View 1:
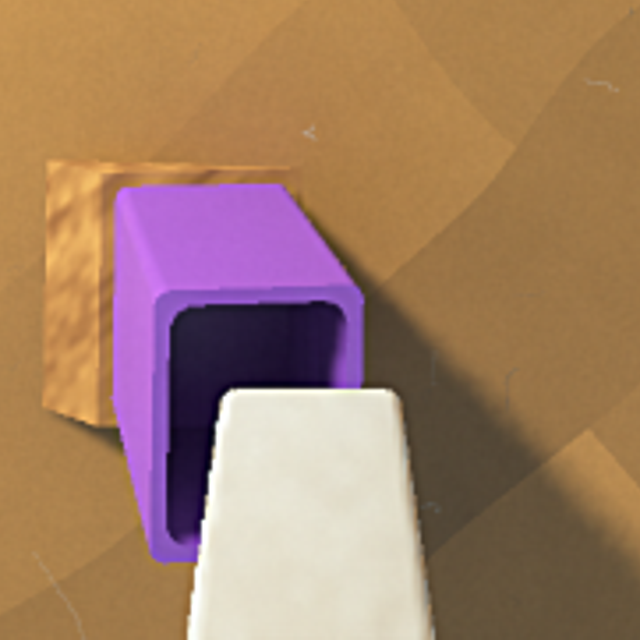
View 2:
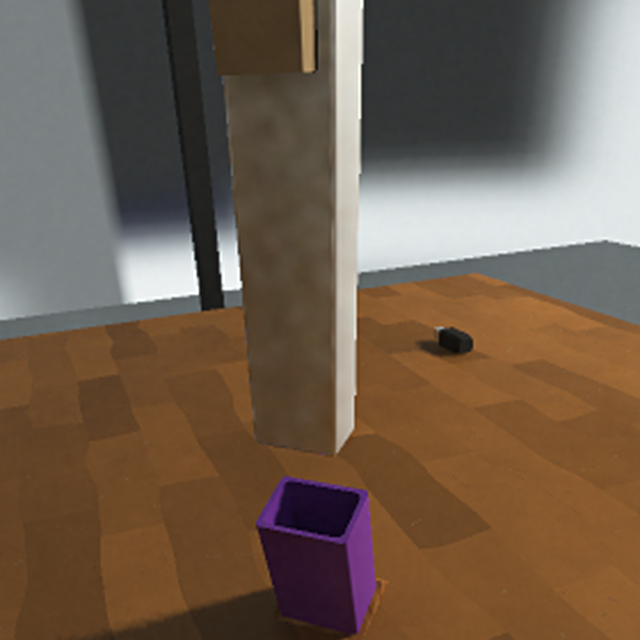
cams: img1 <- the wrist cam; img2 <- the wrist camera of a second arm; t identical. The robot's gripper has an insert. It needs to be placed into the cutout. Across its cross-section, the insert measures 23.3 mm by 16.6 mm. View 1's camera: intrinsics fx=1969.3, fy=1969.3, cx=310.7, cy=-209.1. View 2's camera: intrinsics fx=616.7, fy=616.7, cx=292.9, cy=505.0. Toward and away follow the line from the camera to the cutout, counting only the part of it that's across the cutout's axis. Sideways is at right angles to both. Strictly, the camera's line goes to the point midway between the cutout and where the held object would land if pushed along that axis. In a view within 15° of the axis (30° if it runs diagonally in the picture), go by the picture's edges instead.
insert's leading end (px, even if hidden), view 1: [311, 511]
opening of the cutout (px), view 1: [257, 423]
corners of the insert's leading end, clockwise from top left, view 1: [233, 398], [388, 398], [388, 625], [233, 625]
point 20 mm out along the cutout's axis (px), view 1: [289, 496]
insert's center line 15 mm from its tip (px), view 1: [311, 576]
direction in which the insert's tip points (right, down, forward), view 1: [0.00, 0.00, 1.00]
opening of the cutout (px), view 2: [312, 507]
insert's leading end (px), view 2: [304, 437]
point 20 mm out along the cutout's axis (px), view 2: [303, 458]
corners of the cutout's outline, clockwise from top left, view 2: [285, 479], [362, 493], [341, 539], [261, 522]
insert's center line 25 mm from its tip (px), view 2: [302, 348]
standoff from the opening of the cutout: 28.3 mm
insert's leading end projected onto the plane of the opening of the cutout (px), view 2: [317, 510]
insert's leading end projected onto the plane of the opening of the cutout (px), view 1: [262, 406]

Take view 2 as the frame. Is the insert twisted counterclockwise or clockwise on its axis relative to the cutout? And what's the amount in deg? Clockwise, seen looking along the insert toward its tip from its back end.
1.0° counterclockwise

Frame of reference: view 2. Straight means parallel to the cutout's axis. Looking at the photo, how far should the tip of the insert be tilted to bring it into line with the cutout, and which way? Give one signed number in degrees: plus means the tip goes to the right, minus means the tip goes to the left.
6.7°

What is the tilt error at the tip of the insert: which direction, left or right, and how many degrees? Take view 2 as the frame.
Left, 6.7°

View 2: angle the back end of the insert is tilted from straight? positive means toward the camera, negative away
-8.5°

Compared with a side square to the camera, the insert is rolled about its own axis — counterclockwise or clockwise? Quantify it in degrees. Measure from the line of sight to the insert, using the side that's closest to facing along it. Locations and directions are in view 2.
22.4° clockwise

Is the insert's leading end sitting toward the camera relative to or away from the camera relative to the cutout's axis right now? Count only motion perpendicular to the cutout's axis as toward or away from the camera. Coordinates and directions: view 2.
toward
